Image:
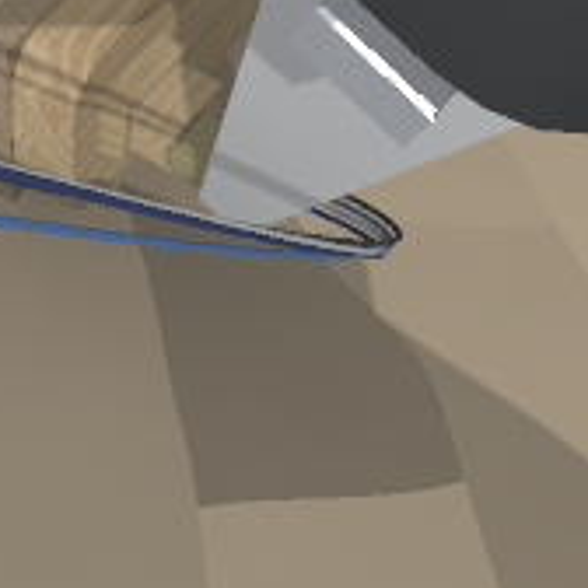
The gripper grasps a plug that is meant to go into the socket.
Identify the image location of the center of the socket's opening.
(196, 127)

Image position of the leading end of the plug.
(186, 142)

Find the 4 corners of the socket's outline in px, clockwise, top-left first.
(215, 97), (212, 118), (178, 157), (181, 136)

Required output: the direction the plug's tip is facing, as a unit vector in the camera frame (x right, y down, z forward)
[-0.82, -0.44, 0.37]

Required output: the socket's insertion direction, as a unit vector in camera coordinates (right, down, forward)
[-0.83, -0.50, 0.24]

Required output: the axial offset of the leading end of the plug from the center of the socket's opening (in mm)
1.2 mm

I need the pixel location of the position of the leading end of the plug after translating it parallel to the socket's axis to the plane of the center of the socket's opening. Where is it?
(180, 139)

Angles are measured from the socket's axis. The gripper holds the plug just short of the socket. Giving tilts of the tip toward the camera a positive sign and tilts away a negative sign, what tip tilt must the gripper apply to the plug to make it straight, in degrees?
+7°

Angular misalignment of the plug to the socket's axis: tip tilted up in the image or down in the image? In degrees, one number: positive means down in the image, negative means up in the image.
4

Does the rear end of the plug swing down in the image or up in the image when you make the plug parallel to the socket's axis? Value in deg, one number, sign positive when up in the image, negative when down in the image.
-4

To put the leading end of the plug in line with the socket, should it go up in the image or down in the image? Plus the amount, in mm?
Up, 3.1 mm
